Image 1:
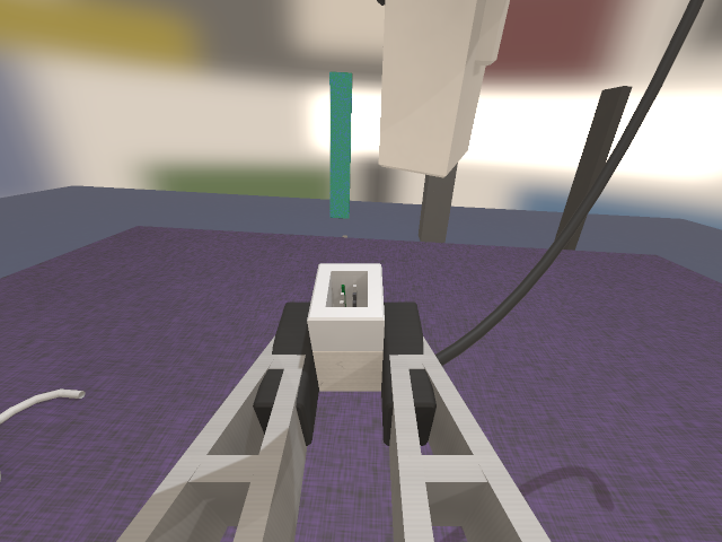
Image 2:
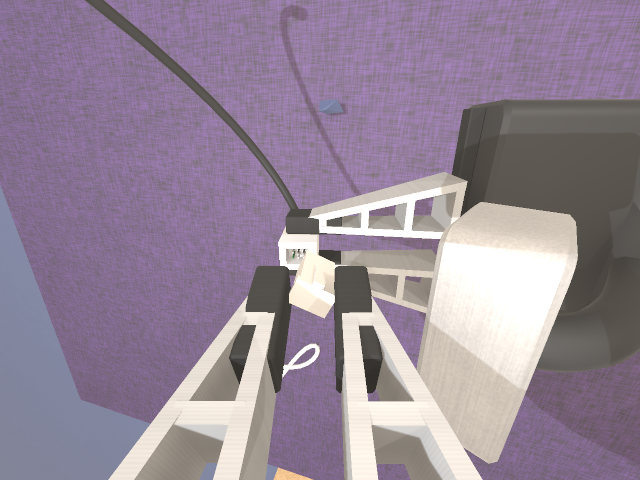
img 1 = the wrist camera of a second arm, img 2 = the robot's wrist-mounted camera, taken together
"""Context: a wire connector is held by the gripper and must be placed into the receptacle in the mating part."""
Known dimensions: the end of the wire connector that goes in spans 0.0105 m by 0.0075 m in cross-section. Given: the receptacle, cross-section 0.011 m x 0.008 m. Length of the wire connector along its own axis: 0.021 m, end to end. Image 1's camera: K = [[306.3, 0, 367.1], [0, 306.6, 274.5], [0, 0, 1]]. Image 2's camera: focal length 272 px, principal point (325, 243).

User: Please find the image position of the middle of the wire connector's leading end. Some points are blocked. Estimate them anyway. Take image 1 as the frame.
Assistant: (425, 159)
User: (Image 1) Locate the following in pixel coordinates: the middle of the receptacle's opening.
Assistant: (348, 287)
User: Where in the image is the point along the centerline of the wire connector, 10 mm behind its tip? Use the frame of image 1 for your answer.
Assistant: (439, 55)
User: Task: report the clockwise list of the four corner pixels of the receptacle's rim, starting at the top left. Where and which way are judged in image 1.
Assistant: (330, 271), (367, 271), (367, 307), (325, 307)
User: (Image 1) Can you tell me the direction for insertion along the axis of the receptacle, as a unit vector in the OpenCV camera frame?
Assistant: [0.00, 0.78, 0.63]
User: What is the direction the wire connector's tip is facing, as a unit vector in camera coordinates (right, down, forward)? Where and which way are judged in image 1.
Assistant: [-0.02, 0.79, 0.61]
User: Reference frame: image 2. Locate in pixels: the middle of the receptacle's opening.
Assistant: (297, 256)
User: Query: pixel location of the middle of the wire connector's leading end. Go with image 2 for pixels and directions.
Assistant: (316, 265)
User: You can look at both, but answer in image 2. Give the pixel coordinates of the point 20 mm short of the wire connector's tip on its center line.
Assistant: (311, 297)
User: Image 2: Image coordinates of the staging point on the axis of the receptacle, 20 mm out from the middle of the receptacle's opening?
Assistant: (292, 278)
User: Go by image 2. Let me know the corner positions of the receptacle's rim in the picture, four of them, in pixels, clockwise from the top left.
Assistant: (285, 248), (309, 248), (310, 264), (286, 264)
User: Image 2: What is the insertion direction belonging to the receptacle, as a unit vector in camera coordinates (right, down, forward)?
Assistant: [0.02, -0.39, 0.92]
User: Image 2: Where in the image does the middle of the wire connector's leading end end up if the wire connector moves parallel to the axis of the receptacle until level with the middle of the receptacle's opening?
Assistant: (319, 234)
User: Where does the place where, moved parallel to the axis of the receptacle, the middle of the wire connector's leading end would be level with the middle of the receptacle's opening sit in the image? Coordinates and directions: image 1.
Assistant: (406, 325)
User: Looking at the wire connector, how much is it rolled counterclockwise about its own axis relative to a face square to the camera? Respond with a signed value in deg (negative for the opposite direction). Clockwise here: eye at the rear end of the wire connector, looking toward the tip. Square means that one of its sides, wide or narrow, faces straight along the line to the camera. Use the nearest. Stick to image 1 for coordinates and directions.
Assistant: -16
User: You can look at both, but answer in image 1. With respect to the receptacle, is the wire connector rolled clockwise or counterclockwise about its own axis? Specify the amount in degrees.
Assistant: clockwise, 27°
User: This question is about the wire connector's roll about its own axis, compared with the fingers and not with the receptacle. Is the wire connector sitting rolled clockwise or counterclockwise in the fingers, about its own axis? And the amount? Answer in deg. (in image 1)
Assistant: clockwise, 27°
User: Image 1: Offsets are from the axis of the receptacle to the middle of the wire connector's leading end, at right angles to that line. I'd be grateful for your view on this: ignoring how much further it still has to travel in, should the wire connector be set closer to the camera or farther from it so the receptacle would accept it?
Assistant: farther
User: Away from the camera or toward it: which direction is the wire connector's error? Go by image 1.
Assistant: Toward the camera.
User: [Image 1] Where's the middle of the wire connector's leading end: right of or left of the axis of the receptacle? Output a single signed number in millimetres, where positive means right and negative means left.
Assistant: 11.2
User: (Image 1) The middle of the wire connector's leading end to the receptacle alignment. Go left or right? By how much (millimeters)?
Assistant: left, 11.2 mm
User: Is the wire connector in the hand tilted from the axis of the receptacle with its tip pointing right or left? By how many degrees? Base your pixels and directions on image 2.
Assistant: right, 1°
